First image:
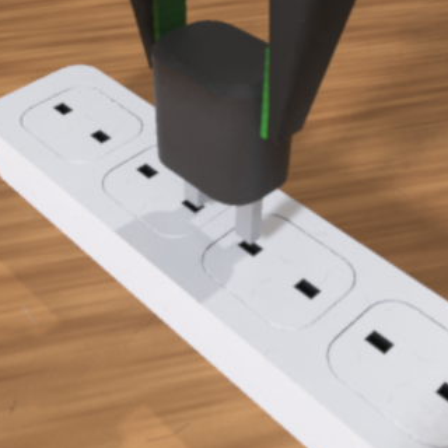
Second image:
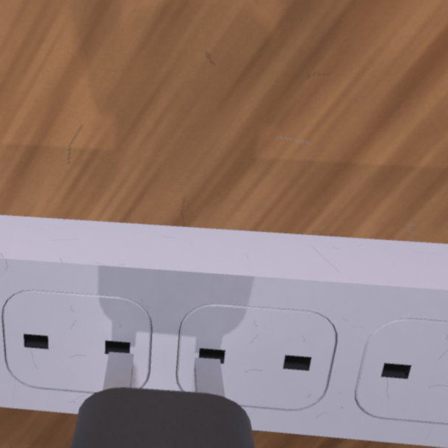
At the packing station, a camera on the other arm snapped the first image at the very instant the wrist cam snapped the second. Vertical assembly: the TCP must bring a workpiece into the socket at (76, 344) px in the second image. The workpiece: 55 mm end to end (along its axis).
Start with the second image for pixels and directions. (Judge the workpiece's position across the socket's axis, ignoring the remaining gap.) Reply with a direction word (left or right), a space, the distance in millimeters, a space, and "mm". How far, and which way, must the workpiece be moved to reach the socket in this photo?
left 23 mm
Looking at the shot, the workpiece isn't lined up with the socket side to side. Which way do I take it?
Left
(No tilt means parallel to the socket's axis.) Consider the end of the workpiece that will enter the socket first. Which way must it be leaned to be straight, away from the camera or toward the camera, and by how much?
Away from the camera, 4°
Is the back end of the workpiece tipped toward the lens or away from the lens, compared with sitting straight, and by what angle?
Away from the lens, 4°
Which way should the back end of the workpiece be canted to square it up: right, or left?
It should be canted left.
